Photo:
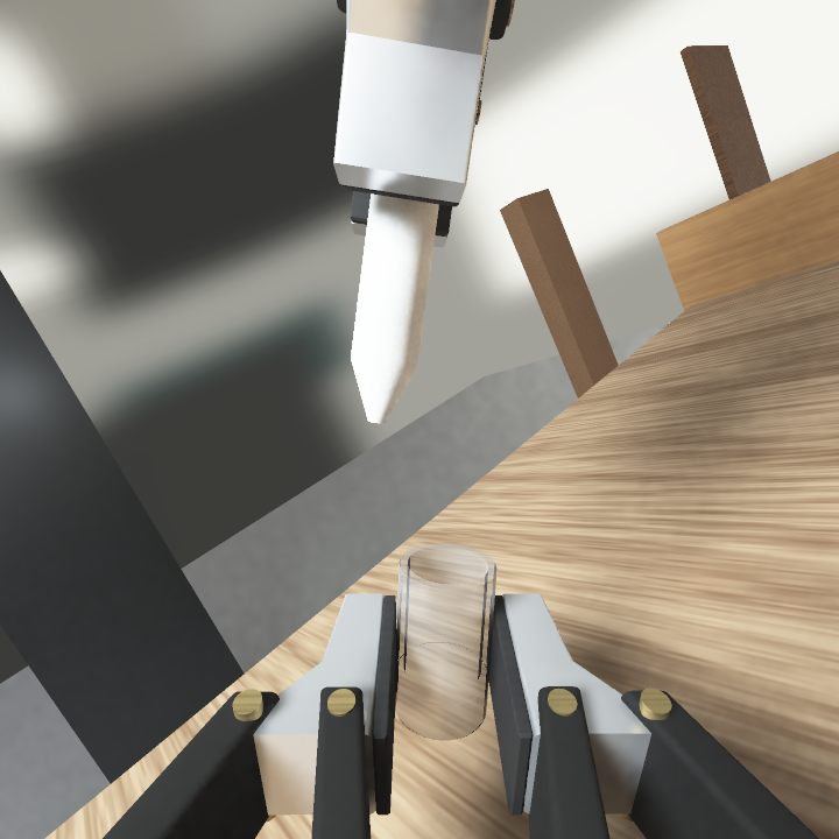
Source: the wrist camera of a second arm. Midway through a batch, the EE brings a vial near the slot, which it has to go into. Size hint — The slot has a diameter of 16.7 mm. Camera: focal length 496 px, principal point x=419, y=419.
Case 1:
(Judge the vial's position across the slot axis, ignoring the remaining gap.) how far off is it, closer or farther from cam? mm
closer, 1 mm

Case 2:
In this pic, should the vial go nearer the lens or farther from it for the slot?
Farther

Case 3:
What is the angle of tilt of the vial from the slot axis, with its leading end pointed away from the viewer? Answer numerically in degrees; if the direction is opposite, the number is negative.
-6

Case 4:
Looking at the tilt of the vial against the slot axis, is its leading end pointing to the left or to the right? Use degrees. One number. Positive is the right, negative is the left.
-5

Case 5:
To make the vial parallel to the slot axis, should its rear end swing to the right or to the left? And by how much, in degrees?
5° left

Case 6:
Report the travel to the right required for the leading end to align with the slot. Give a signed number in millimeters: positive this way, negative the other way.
15

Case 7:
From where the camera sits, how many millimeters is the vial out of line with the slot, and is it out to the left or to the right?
15 mm, to the left

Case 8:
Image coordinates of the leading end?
x=376, y=422

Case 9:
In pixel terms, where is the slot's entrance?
x=447, y=563

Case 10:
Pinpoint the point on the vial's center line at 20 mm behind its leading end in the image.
x=389, y=318

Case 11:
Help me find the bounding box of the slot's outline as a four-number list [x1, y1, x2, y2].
[407, 546, 488, 584]

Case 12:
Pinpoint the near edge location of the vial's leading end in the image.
x=375, y=423

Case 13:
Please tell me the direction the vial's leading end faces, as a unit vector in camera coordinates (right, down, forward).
[-0.13, 0.99, 0.08]

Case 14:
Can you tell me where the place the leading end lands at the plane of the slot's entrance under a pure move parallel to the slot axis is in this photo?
x=372, y=564

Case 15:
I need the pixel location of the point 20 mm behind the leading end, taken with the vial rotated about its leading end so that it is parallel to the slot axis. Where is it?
x=379, y=317
